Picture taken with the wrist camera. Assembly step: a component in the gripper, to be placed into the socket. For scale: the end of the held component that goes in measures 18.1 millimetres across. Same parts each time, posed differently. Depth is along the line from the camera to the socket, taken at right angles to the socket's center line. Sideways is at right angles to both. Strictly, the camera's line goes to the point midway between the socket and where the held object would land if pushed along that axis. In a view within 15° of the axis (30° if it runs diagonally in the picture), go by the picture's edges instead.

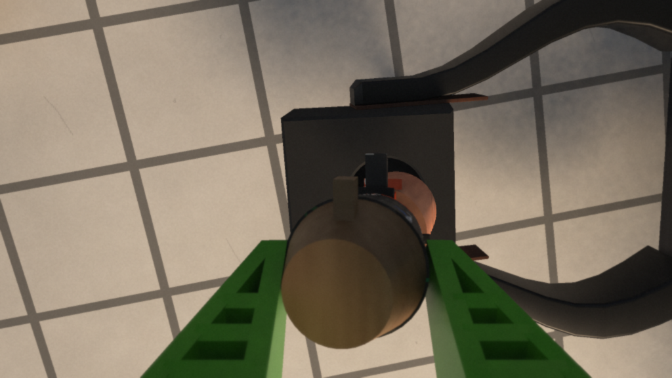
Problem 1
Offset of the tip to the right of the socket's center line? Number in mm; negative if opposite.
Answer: 2.9
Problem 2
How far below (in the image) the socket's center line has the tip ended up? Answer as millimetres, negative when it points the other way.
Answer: -0.2
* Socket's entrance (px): (386, 195)
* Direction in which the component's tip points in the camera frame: [0.24, -0.17, 0.96]
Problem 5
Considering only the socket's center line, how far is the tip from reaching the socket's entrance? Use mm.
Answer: Unclear from nearly end-on: probably 2 to 18 mm. A side view would settle it.

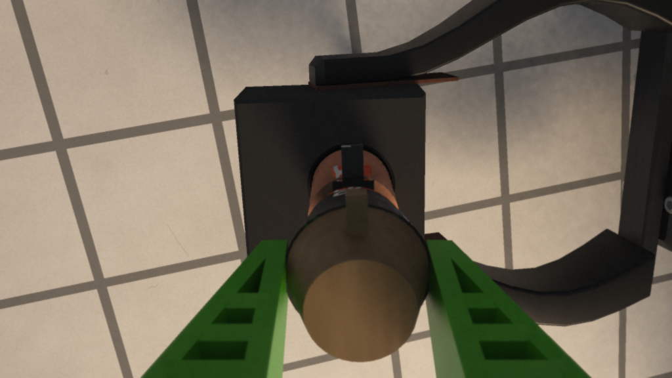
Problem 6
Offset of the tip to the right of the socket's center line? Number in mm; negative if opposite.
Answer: 0.0
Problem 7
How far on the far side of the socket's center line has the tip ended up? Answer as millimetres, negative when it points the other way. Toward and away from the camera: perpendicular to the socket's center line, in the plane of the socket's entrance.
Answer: -0.2
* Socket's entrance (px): (351, 185)
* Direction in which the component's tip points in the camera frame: [0.00, -0.31, 0.95]
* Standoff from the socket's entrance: 0.4 mm

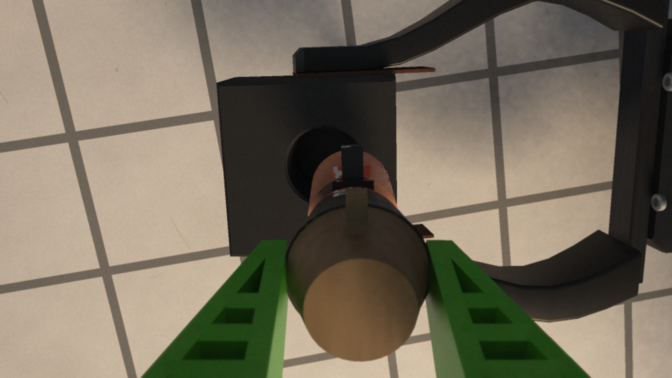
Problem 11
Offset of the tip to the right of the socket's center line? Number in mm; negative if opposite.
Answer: 6.6
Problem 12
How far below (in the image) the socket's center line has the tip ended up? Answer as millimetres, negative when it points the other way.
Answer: 3.0
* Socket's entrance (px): (325, 166)
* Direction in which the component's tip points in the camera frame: [0.00, -0.30, 0.95]
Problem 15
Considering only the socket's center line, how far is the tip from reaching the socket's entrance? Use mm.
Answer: Unclear from nearly end-on: probably 0 to 12 mm. A side view would settle it.

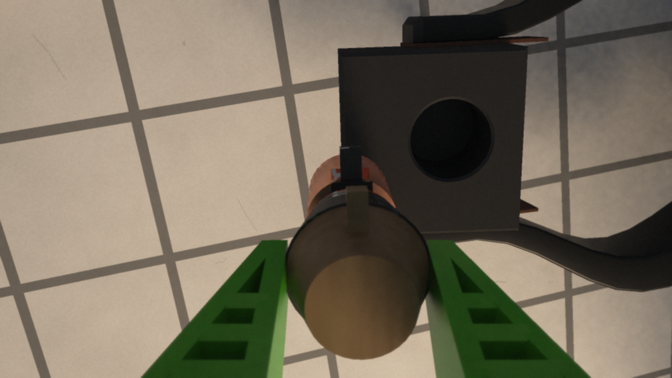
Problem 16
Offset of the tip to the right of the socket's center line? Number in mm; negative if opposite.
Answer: -26.6
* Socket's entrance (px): (451, 140)
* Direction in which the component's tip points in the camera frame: [-0.01, -0.28, 0.96]
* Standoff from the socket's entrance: 4.6 mm

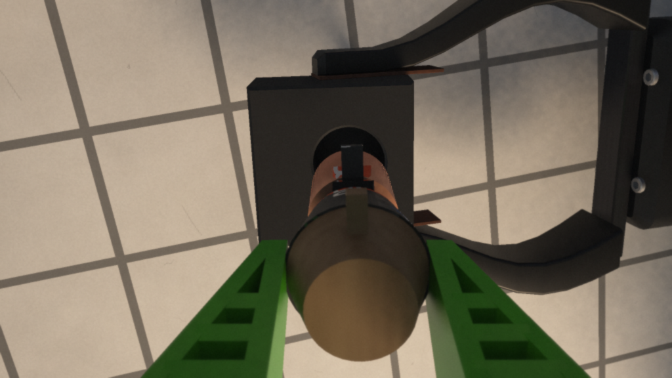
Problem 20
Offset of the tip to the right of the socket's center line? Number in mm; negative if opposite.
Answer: 0.0
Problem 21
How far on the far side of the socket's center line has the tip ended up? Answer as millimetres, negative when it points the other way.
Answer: 0.0
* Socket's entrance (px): (349, 163)
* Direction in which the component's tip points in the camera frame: [0.00, -0.30, 0.95]
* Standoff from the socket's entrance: 21.2 mm

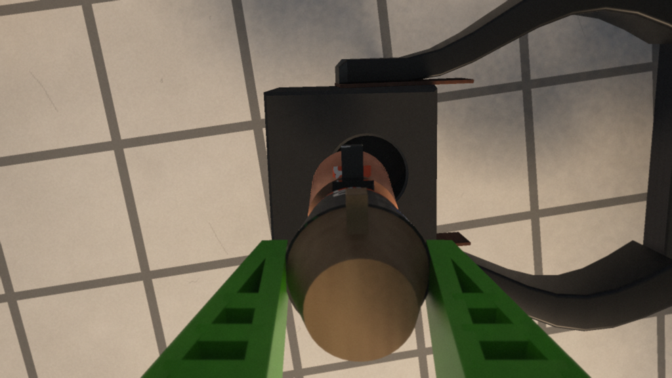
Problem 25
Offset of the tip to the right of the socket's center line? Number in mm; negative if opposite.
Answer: -3.1
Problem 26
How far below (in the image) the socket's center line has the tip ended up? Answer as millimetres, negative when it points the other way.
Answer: 0.5
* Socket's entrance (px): (367, 173)
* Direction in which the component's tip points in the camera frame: [0.00, -0.30, 0.95]
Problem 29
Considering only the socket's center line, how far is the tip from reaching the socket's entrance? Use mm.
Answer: Unclear from nearly end-on: probably 1 to 17 mm. A side view would settle it.

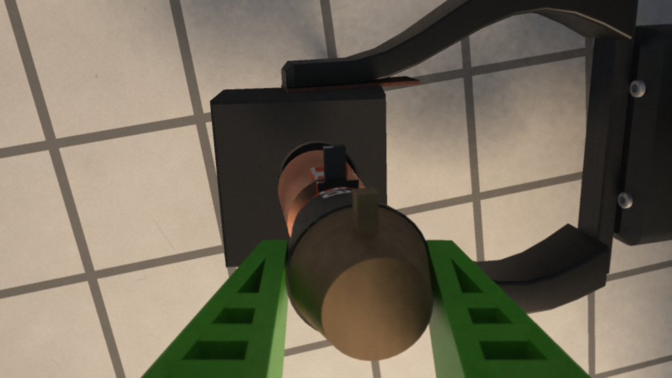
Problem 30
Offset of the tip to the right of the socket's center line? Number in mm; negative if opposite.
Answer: -0.3
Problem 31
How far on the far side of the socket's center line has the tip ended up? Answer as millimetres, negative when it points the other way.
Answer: -2.2
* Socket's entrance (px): (318, 180)
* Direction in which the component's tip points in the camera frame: [-0.17, -0.29, 0.94]
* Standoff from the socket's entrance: 13.1 mm
